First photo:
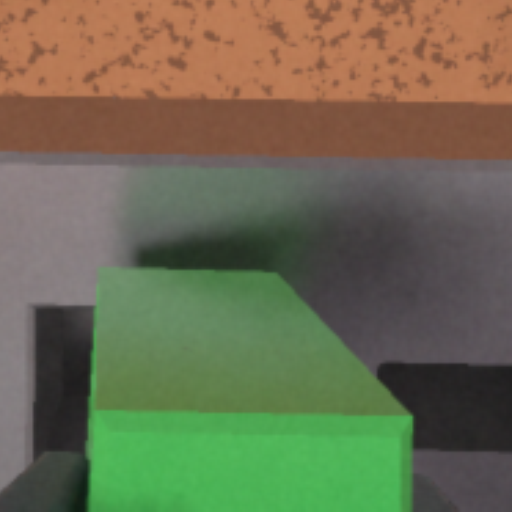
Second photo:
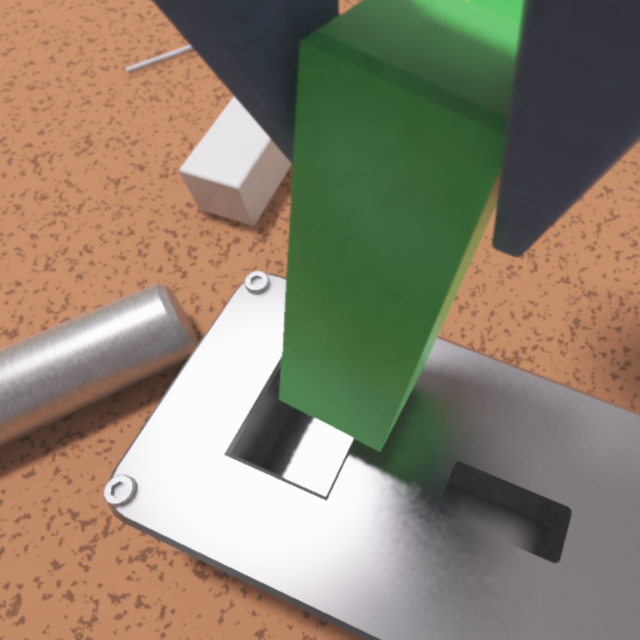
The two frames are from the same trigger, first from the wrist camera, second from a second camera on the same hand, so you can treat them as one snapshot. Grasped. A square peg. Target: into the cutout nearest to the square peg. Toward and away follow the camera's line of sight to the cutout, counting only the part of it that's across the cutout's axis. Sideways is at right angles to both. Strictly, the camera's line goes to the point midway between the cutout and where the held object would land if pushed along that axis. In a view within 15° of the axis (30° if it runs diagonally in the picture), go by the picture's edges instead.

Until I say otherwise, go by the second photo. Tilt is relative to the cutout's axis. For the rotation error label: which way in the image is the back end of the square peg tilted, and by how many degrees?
Right, 15°
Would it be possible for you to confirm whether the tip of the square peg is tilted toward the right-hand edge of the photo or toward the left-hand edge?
It is tilted toward the left-hand edge.
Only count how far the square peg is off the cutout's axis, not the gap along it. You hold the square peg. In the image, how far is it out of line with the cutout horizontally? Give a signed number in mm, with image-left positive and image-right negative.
-14.5 mm
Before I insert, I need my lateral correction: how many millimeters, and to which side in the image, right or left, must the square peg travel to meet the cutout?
14.5 mm, left
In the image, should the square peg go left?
Yes
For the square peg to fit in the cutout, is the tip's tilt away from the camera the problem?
No
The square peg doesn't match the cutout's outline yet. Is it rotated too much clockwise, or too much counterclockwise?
It's rotated too much clockwise.
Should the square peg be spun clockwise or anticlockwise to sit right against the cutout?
anticlockwise
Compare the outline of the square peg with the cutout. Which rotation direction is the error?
Clockwise
